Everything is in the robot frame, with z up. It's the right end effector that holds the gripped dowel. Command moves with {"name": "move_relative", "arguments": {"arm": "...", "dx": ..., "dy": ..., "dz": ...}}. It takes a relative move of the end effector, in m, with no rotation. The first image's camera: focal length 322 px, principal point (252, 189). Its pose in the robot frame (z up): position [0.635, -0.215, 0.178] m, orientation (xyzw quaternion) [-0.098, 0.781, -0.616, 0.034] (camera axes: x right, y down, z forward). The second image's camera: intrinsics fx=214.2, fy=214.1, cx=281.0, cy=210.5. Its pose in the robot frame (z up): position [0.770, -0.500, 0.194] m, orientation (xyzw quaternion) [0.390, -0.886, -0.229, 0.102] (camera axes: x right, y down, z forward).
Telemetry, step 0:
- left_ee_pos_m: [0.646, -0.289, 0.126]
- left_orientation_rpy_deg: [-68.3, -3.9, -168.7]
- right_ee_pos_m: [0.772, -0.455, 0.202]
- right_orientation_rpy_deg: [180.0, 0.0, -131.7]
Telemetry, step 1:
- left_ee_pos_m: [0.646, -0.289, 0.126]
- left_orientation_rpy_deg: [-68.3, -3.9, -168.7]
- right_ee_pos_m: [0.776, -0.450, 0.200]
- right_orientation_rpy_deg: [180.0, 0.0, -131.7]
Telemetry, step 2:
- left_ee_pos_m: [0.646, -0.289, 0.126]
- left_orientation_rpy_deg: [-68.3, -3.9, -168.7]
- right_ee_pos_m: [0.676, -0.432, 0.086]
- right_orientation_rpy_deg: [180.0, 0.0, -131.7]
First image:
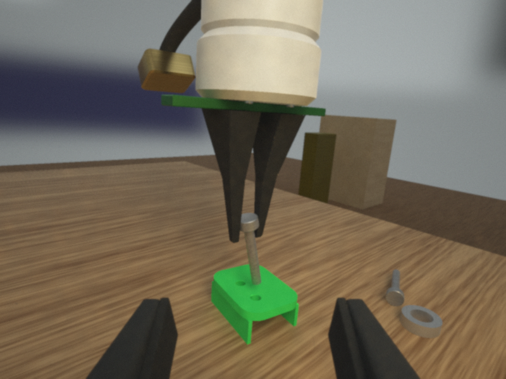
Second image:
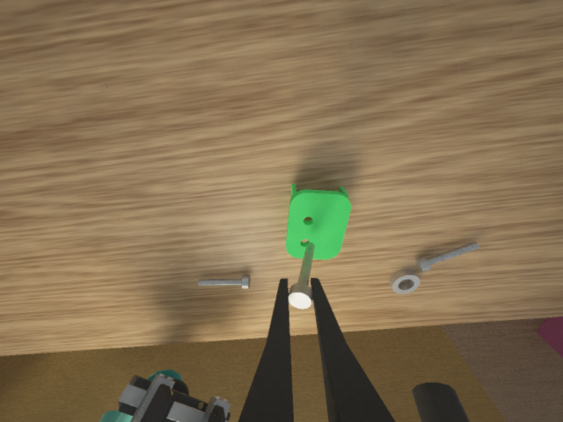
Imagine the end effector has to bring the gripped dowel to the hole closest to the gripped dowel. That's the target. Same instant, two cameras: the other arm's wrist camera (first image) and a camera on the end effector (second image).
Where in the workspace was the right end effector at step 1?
[0.776, -0.450, 0.200]
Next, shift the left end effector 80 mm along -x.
{"name": "move_relative", "arguments": {"arm": "left", "dx": -0.080, "dy": 0.000, "dz": 0.000}}
